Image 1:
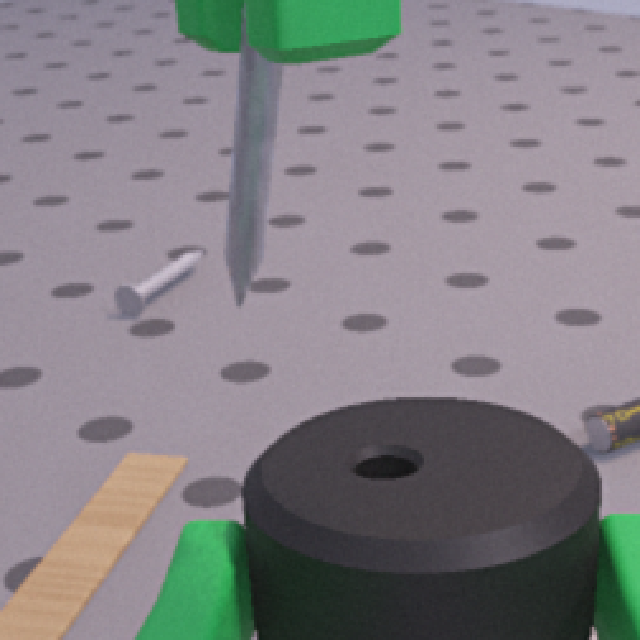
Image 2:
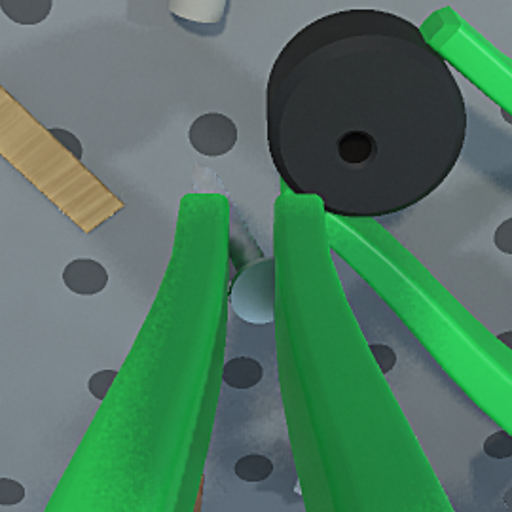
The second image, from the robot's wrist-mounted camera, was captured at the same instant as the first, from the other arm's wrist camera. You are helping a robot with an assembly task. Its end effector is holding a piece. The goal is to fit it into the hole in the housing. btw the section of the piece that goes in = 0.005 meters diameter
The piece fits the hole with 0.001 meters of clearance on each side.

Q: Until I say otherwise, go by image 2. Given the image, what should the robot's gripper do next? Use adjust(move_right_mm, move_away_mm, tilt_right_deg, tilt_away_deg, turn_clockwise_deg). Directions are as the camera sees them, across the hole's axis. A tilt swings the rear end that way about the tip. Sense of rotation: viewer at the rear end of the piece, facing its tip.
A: adjust(32.1, 4.1, -16, -1, 0)
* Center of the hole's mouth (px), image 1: [385, 461]
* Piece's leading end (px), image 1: [239, 305]
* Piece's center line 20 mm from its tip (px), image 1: [252, 163]
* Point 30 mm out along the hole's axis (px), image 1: [376, 200]
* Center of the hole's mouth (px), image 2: [355, 150]
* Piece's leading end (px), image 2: [195, 162]
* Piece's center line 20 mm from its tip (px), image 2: [220, 209]
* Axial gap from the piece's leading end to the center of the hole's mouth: 10.0 mm
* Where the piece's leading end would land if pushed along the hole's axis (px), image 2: [198, 141]
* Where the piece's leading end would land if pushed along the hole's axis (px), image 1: [245, 376]
